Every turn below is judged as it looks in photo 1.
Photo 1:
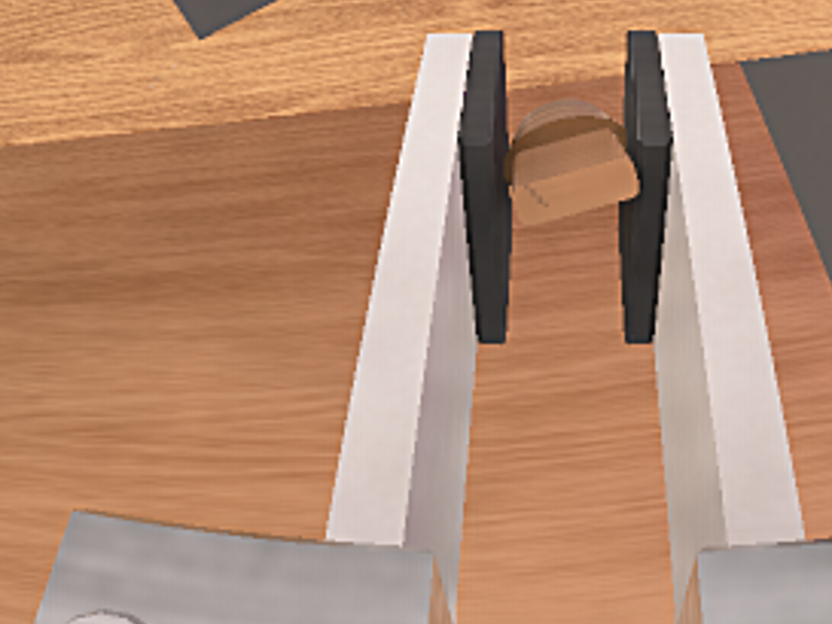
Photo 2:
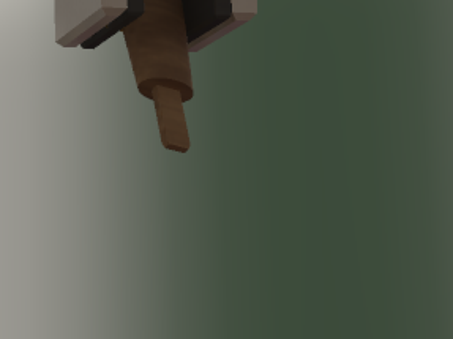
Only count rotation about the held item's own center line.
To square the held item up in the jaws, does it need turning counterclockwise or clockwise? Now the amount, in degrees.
clockwise, 15 deg

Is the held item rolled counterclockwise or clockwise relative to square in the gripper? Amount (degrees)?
counterclockwise, 15 deg

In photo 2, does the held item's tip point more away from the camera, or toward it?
toward
